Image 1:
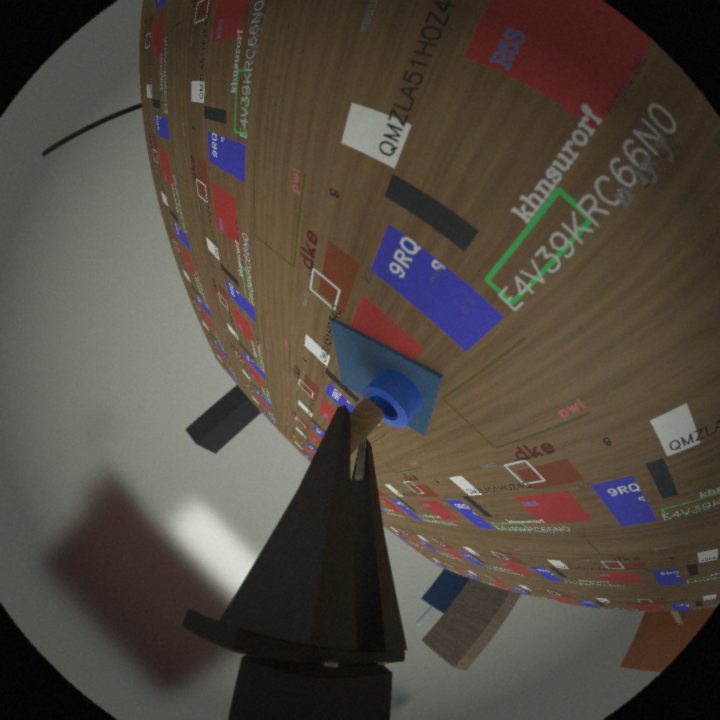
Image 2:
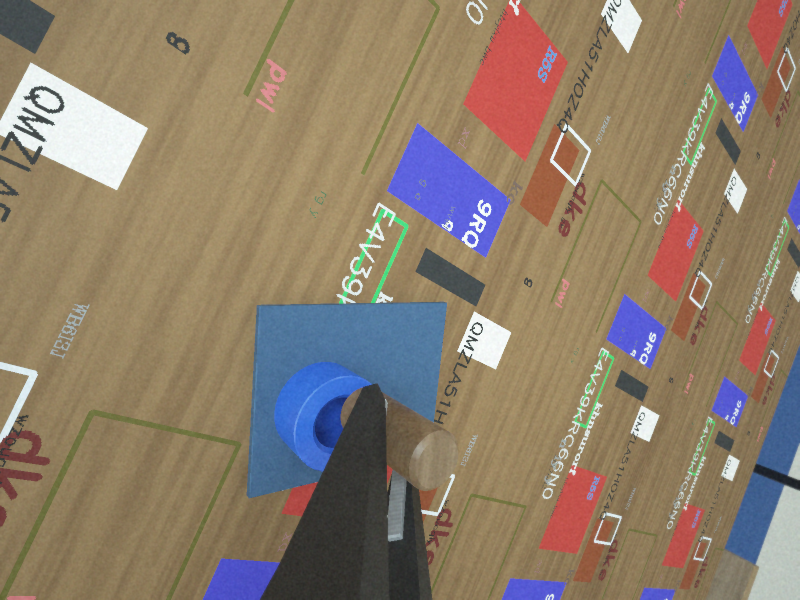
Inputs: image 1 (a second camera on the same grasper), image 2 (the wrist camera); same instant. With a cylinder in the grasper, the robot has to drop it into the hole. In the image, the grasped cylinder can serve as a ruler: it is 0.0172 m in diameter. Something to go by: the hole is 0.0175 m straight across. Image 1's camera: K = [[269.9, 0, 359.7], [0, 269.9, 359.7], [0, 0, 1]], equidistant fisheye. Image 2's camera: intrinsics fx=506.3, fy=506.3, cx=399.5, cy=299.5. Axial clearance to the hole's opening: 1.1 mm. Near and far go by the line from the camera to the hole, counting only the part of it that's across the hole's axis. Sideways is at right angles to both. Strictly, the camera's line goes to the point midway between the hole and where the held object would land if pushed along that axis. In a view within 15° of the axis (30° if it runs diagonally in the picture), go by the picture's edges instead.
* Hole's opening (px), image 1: (383, 408)
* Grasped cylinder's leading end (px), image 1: (374, 407)
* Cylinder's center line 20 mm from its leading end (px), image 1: (352, 430)
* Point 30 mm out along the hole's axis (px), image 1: (350, 444)
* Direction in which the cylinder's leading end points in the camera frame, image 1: [0.63, -0.60, 0.48]
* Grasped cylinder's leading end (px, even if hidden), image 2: (361, 410)
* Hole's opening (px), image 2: (341, 424)
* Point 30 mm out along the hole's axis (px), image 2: (392, 464)
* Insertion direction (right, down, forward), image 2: [-0.57, -0.18, 0.80]
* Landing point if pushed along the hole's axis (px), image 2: (359, 408)
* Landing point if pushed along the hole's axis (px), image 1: (375, 406)
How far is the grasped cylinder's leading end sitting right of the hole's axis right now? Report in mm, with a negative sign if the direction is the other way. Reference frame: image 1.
-5
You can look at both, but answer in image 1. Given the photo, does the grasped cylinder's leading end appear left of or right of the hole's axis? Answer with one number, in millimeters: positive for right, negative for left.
-5
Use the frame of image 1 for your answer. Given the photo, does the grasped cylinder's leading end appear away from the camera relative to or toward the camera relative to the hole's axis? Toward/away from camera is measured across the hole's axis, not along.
Away
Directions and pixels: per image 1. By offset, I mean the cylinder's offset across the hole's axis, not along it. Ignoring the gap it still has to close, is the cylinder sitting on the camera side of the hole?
No
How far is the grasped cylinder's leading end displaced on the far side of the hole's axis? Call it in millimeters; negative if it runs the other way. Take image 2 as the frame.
2
